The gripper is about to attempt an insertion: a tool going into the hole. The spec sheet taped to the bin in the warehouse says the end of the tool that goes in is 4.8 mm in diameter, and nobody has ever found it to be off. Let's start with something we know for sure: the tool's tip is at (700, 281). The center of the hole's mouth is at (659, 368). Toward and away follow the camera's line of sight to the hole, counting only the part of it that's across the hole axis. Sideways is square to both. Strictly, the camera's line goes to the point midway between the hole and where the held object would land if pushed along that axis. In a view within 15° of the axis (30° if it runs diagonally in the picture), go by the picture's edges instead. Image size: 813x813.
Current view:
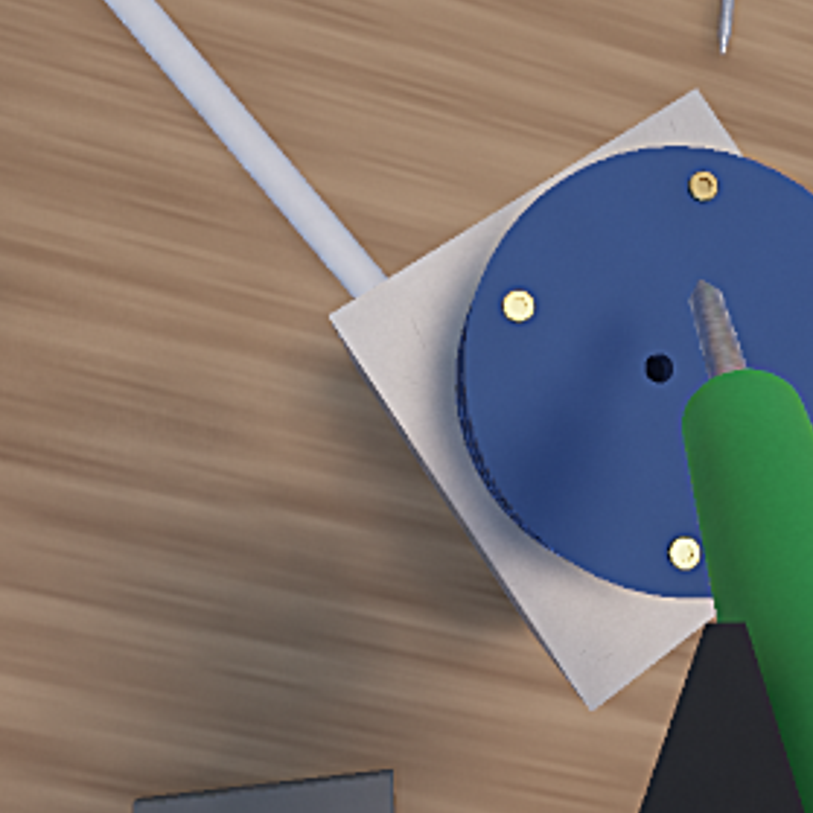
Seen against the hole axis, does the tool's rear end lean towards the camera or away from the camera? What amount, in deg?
26° towards

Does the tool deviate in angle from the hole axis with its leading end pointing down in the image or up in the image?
up

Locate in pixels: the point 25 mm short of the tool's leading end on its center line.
(723, 358)

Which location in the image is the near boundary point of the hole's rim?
(646, 375)

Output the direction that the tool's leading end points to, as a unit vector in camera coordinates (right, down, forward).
[0.01, -0.43, 0.90]

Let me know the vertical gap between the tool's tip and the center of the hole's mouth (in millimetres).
27.2

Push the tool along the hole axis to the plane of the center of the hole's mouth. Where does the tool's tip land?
(654, 311)

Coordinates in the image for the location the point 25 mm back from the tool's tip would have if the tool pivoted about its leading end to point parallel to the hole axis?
(761, 241)
